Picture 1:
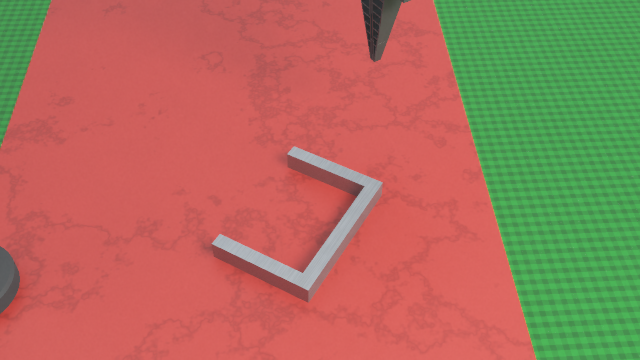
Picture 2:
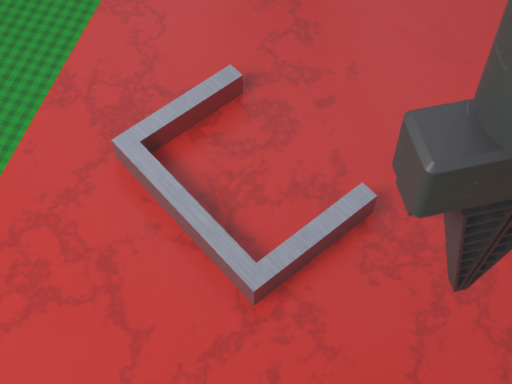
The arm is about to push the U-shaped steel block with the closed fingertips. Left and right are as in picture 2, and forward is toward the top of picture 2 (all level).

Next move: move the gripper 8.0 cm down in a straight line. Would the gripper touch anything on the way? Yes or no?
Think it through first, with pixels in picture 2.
Path of the gripper's tip: (457, 283) to (430, 341)
Height above the table: 9.7 cm to 1.7 cm
Nothing is in the way.
Answer: No
